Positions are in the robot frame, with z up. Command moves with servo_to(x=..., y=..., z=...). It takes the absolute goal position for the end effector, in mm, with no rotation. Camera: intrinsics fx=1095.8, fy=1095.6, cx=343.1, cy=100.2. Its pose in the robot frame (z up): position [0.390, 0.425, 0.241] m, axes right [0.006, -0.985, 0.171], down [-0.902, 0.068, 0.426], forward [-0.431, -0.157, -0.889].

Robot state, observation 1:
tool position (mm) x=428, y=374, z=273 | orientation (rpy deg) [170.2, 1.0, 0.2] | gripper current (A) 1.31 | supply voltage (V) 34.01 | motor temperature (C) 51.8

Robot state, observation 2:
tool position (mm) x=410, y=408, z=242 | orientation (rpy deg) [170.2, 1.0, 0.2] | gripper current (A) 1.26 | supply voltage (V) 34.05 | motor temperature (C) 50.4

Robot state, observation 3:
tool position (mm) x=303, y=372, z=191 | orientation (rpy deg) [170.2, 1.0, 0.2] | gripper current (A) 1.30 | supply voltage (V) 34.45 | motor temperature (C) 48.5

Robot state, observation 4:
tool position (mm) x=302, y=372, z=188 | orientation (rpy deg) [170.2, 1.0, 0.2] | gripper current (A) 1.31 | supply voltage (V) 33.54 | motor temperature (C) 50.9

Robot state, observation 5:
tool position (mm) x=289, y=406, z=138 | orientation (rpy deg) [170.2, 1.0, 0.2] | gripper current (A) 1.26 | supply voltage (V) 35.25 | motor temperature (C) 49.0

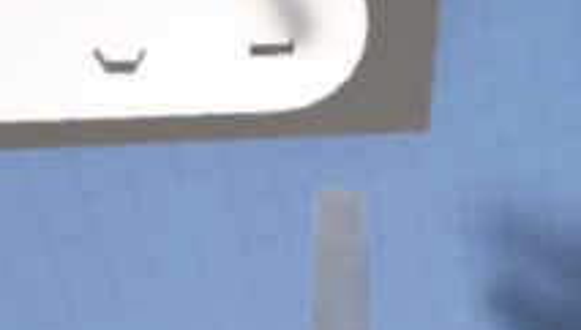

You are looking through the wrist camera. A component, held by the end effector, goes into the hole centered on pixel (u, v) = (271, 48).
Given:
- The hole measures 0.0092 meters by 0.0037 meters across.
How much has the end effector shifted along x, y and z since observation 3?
x=-14, y=34, z=-53

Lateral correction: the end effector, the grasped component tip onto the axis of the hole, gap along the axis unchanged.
servo_to(x=308, y=415, z=138)
